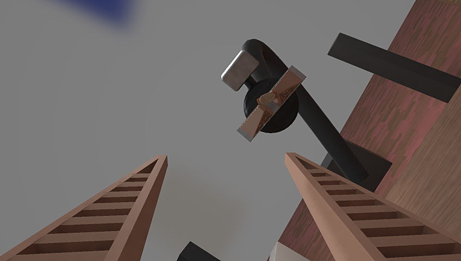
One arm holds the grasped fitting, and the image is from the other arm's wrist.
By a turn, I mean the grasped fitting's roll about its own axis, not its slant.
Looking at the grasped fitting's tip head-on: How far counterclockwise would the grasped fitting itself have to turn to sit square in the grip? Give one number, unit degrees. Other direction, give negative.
27
